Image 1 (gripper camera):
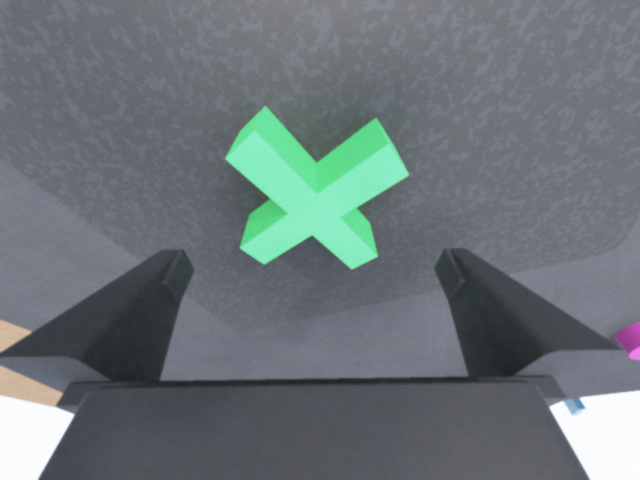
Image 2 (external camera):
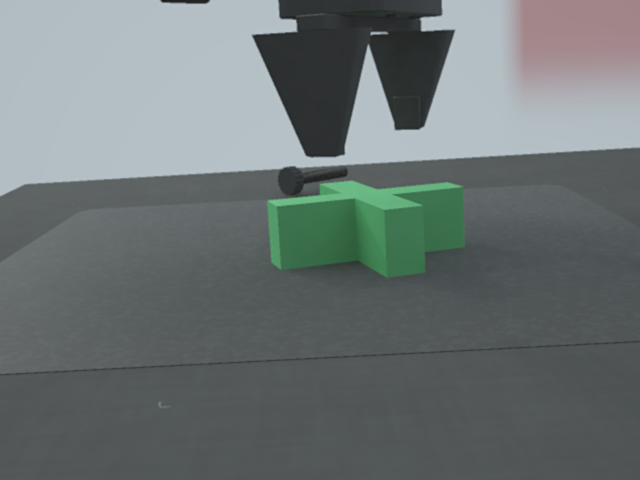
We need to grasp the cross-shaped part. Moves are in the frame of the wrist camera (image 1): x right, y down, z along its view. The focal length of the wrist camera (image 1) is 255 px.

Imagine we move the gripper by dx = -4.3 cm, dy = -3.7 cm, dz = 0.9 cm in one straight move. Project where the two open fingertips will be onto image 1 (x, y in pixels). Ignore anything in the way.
[103, 174] and [333, 174]

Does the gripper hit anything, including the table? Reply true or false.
true

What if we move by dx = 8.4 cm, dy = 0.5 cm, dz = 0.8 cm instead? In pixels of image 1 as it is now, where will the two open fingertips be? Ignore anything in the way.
[388, 268] and [615, 267]

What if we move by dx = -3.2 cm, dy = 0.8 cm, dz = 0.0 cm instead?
[112, 280] and [362, 278]
